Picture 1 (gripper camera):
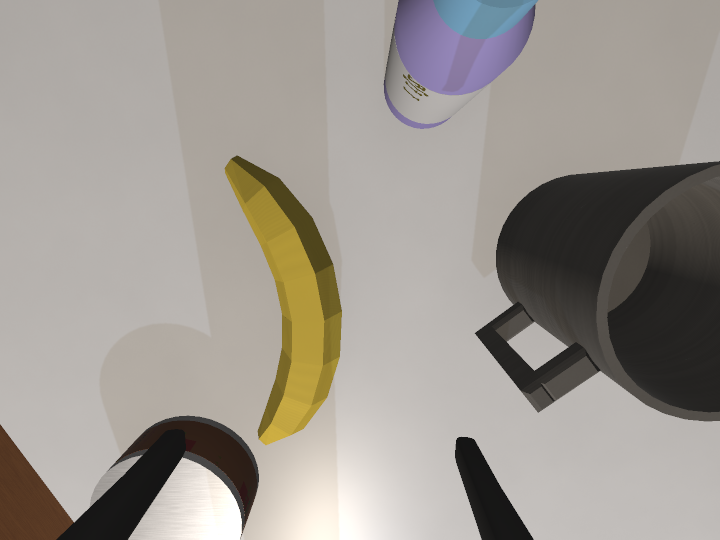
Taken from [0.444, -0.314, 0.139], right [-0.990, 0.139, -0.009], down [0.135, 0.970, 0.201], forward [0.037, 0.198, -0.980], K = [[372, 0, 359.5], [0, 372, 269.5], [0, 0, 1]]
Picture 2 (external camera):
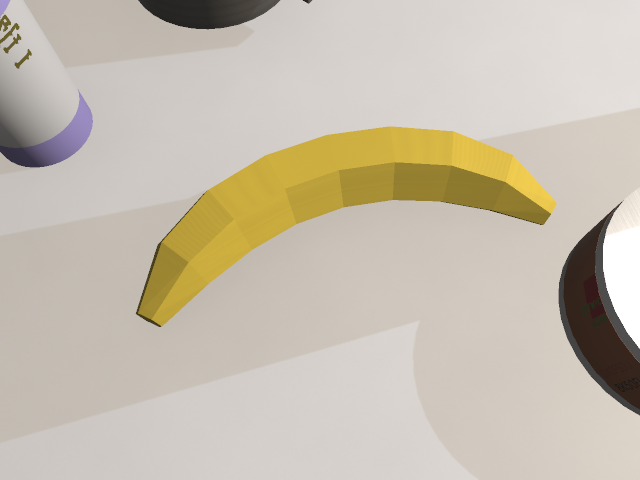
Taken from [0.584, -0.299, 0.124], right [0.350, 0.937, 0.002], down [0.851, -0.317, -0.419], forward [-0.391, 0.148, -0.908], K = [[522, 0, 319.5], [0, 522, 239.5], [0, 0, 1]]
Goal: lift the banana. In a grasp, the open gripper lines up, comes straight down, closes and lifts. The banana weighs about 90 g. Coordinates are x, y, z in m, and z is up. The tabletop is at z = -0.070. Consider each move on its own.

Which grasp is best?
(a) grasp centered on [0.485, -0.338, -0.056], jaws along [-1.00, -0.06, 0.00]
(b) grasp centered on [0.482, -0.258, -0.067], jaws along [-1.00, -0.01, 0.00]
(b)
